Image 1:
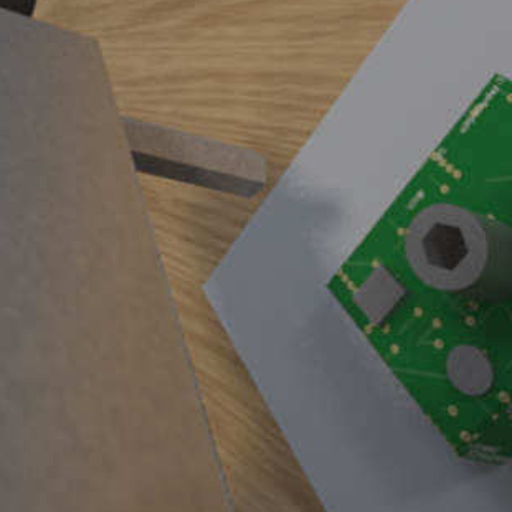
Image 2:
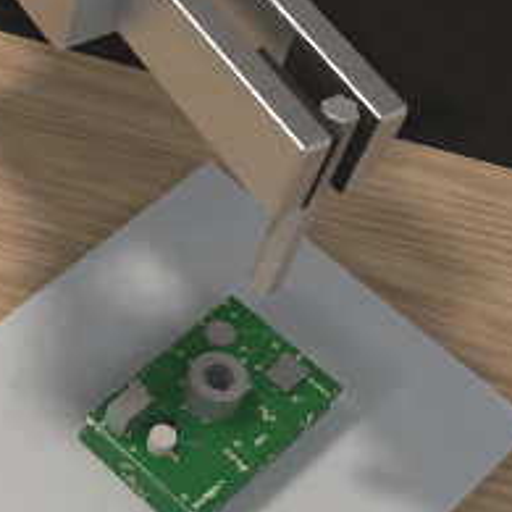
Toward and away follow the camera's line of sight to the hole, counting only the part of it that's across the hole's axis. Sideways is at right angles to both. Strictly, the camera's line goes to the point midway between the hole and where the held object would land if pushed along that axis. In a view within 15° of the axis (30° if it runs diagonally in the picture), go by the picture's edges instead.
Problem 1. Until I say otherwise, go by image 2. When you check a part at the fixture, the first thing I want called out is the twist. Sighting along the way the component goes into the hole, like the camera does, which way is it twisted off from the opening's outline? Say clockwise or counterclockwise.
clockwise
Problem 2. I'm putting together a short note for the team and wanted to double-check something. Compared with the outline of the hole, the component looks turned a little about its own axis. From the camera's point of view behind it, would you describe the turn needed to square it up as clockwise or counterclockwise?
Counterclockwise
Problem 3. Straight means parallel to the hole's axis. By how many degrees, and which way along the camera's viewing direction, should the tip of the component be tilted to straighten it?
3° away from the camera
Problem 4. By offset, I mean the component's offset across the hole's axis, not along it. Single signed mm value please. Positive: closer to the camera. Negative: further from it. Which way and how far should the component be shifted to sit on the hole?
-1.5
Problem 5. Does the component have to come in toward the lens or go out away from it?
out
